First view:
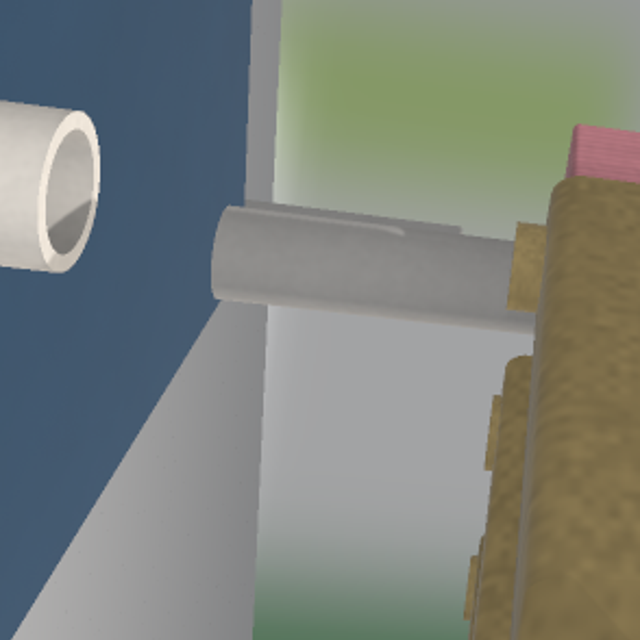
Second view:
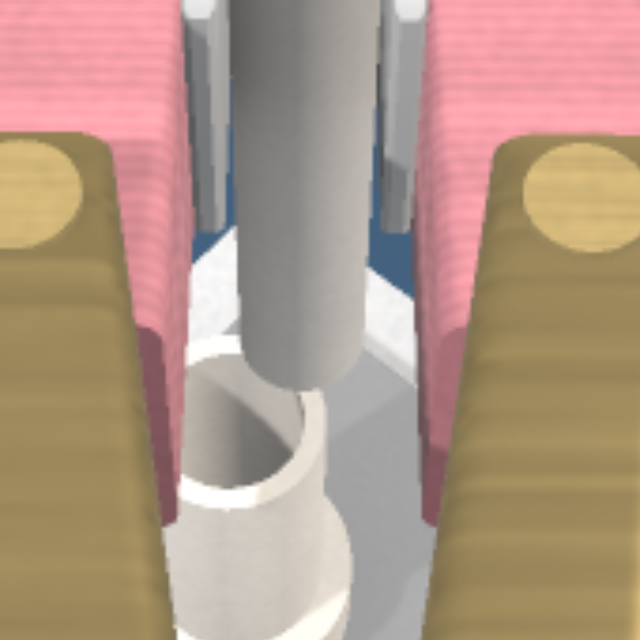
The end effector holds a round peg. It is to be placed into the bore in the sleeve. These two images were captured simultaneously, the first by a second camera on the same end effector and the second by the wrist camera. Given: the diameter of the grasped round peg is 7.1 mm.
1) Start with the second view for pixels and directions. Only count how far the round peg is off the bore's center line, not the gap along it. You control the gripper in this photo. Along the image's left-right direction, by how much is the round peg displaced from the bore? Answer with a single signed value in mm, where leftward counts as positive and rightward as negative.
-4.2 mm
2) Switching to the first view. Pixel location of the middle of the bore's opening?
(70, 192)
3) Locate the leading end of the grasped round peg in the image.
(223, 252)
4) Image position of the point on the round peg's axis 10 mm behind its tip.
(360, 268)
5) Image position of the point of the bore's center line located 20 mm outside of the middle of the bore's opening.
(358, 227)
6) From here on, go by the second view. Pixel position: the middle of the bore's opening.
(230, 419)
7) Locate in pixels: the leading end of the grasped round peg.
(301, 335)
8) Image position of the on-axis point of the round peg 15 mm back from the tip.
(302, 184)
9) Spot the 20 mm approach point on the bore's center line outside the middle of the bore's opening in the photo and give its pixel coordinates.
(222, 236)
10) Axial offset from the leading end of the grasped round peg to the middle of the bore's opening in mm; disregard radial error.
10.2 mm
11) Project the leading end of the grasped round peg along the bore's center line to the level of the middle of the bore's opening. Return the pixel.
(300, 422)
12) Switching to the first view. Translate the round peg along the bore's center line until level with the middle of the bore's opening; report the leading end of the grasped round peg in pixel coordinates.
(80, 234)
